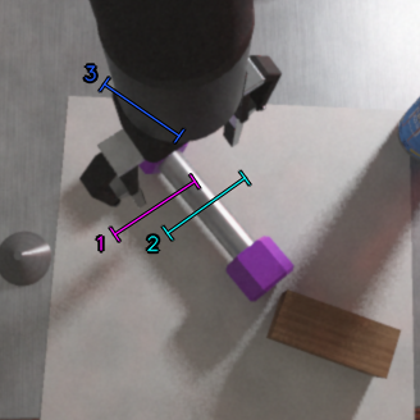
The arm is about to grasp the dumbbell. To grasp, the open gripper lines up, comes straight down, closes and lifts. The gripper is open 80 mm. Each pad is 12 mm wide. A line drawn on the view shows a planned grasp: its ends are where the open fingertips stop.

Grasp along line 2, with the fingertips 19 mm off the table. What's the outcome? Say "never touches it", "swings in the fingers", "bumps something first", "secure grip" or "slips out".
secure grip
